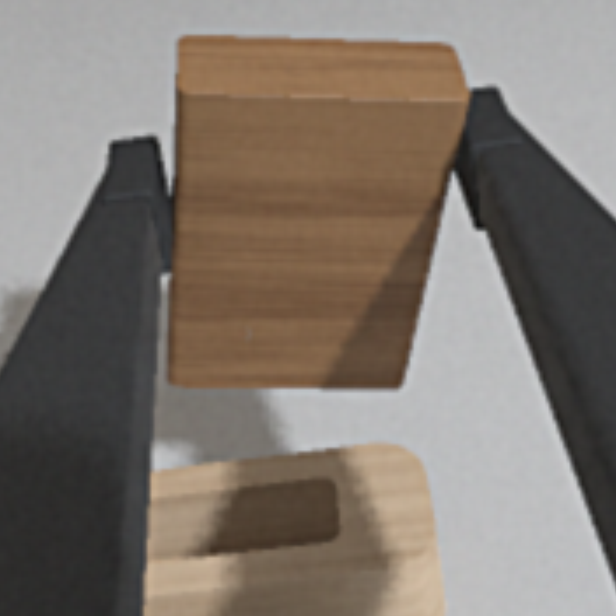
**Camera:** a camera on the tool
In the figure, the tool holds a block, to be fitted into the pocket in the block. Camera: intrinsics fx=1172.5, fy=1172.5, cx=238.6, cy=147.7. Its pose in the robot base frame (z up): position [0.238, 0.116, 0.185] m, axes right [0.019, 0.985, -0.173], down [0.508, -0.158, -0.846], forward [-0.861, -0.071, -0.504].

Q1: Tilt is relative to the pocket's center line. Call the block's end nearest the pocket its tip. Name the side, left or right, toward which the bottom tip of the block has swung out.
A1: left

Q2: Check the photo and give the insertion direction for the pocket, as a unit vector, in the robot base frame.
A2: [0.00, 0.00, -1.00]

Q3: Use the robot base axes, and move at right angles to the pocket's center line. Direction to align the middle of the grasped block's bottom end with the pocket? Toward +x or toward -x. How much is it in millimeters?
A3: 0.2 mm -x

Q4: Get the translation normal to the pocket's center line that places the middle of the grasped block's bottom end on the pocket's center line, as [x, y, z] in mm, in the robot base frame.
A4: [-0.2, -15.7, 0.0]

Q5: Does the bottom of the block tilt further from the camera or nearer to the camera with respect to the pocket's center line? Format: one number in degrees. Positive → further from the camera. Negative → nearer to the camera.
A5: 10

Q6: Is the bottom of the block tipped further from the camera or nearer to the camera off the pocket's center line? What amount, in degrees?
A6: 10° further

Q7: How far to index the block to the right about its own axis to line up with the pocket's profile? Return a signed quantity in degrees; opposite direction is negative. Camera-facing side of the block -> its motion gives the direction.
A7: -2
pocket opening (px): (229, 520)
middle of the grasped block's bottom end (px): (284, 356)
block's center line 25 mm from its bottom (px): (298, 245)
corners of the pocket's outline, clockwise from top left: (125, 501), (335, 475), (341, 540), (117, 567)
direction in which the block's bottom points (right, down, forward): [-0.06, 0.78, 0.62]

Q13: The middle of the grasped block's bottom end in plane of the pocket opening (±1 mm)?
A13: no
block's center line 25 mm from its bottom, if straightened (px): (259, 233)
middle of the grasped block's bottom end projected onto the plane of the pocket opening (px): (315, 509)
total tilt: 16°
